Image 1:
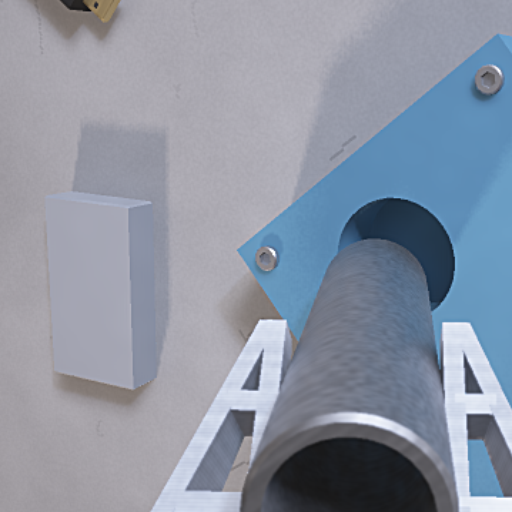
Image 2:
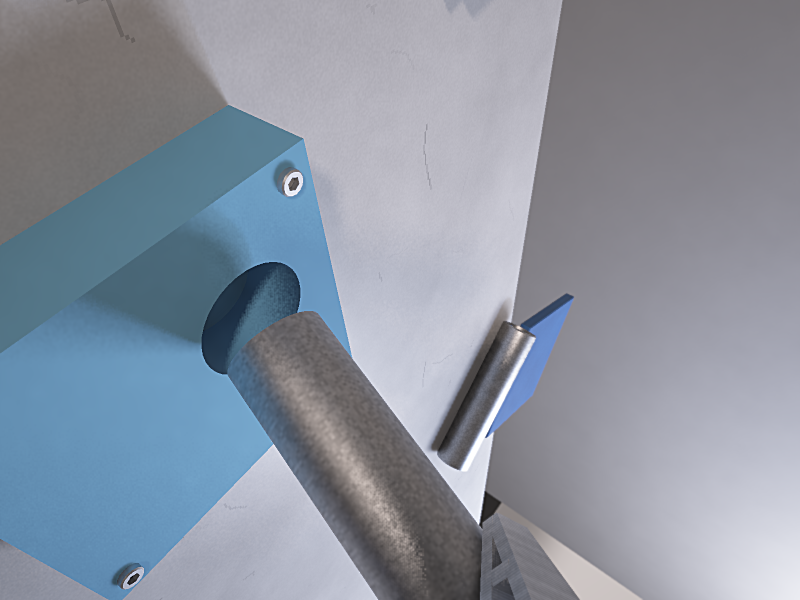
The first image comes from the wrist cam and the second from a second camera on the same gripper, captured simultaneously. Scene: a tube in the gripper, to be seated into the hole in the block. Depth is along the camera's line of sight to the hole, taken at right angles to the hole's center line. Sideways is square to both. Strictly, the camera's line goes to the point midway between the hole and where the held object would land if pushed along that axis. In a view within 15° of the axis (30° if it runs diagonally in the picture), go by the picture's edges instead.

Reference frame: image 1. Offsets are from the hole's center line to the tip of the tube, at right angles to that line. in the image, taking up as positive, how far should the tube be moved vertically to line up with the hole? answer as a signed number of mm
+3.2 mm
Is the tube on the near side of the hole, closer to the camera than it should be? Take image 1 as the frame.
No
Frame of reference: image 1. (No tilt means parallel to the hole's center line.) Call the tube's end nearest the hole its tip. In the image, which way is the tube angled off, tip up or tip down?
Tip up
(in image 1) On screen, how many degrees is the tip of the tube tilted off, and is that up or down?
11°, up
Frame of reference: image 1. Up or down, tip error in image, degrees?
Up 11°
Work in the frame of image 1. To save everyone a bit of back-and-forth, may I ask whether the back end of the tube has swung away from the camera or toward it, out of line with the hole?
Toward
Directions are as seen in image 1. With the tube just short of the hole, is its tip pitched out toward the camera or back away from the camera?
Back away from the camera
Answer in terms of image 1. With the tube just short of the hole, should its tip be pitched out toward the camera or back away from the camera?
Out toward the camera
